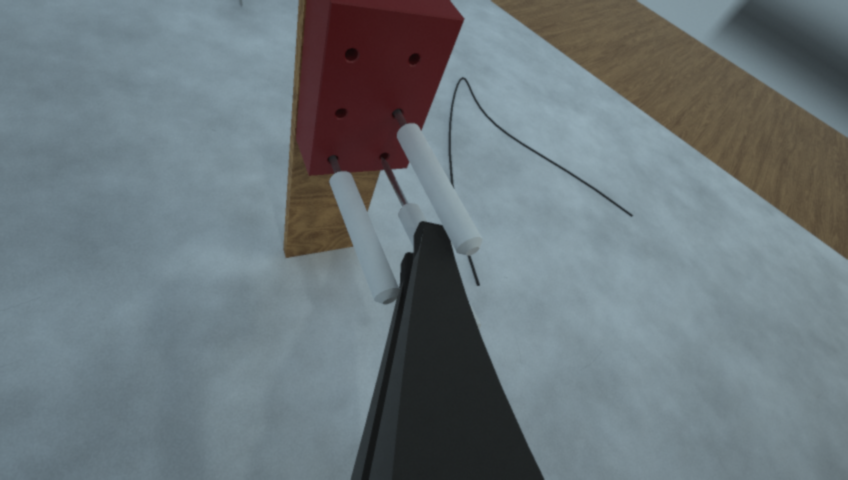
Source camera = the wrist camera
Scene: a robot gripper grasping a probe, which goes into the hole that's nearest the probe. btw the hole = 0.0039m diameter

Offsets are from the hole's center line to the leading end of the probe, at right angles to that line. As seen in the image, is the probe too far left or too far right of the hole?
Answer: Too far left
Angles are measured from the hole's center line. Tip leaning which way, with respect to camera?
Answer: Away from the camera.
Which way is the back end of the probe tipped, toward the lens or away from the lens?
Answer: Toward the lens
